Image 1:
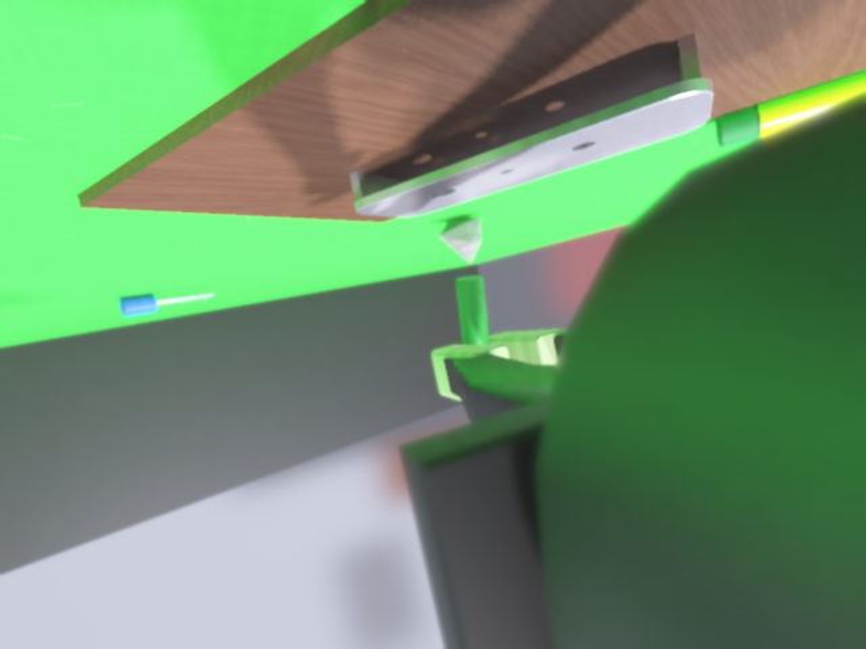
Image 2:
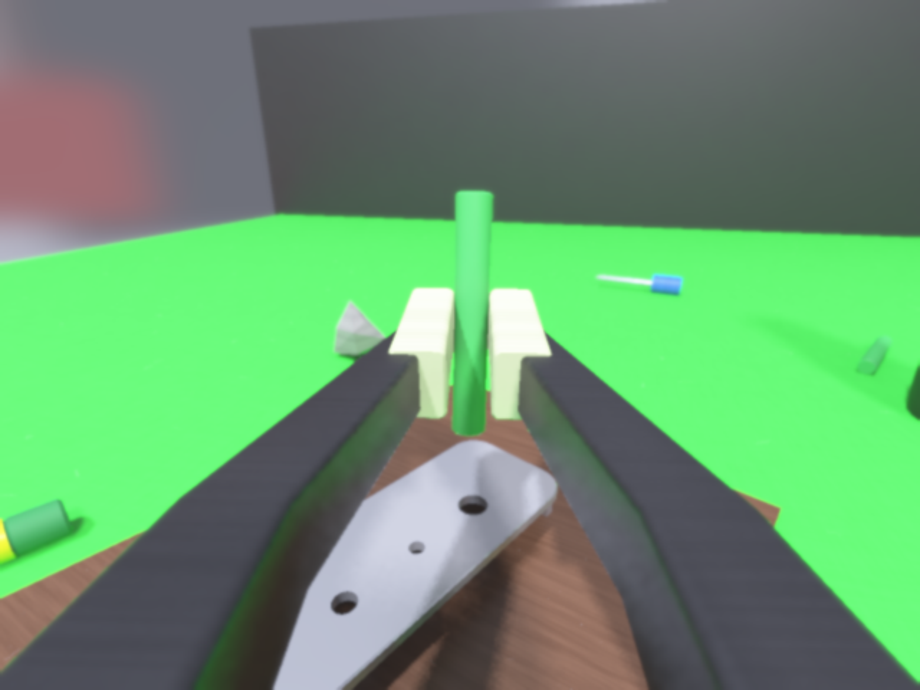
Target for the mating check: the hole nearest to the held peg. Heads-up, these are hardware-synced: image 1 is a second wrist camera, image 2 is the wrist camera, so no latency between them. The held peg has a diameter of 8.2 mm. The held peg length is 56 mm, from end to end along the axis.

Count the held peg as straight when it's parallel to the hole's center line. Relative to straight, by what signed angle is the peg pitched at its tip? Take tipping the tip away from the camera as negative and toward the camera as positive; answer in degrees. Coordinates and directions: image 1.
+9°

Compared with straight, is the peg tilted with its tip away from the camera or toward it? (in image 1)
It's tilted with its tip toward the camera.

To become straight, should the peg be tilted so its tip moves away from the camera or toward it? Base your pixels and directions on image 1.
It should be tilted so its tip moves away from the camera.

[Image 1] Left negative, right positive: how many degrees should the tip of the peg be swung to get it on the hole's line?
-4°

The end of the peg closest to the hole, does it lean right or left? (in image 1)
It leans right.

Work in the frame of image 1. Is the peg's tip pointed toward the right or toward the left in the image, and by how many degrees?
Toward the right, 4°

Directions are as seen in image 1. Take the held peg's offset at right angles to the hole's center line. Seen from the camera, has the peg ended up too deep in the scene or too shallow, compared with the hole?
Too shallow

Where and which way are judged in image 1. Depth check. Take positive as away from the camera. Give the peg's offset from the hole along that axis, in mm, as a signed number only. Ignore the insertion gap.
-4

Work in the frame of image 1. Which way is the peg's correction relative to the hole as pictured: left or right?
Left
